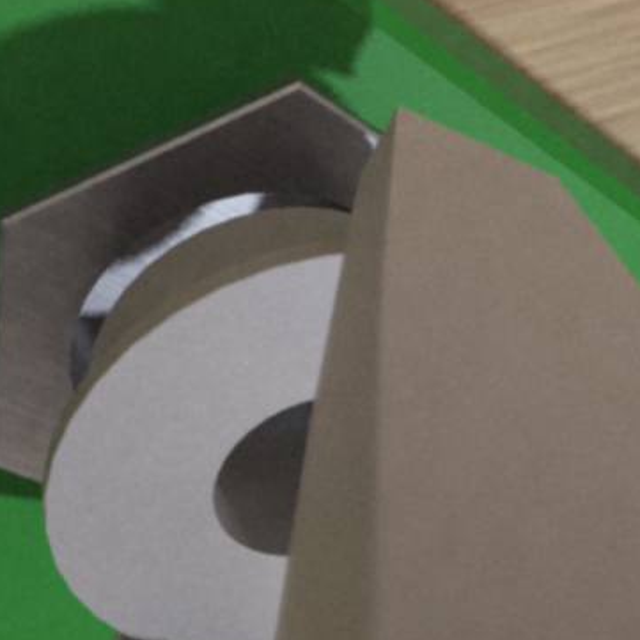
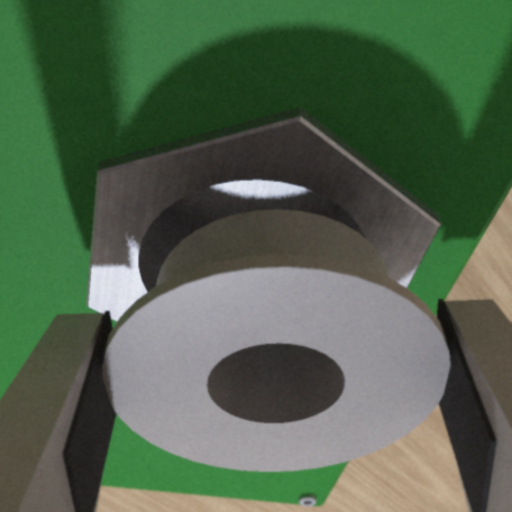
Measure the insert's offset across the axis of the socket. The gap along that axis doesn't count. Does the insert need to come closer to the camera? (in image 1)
No.
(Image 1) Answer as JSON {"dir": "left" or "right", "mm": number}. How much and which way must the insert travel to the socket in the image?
{"dir": "left", "mm": 1.3}
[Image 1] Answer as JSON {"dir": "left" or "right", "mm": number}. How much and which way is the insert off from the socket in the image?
{"dir": "right", "mm": 1.3}
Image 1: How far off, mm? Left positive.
-1.3 mm
